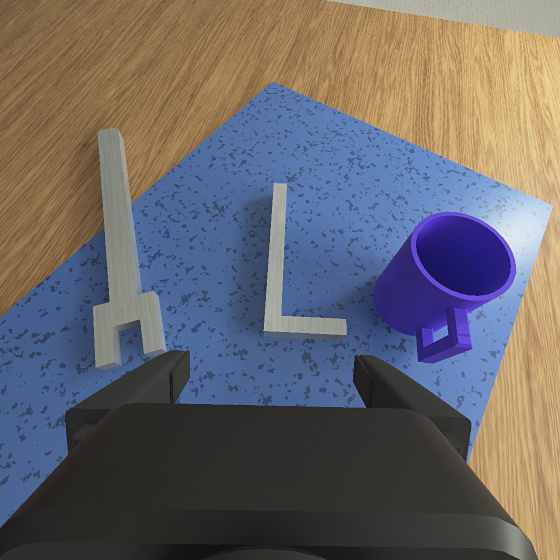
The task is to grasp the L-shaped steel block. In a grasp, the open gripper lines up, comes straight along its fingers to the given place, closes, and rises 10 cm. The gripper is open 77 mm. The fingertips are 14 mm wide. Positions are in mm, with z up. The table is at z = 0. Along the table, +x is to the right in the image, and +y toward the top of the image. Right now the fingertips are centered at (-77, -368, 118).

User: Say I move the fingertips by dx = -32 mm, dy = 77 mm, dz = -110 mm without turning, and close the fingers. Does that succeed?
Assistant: No

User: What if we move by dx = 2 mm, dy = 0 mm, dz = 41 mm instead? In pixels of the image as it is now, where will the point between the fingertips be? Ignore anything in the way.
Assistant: (277, 345)

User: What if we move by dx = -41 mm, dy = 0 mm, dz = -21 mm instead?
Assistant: (194, 372)
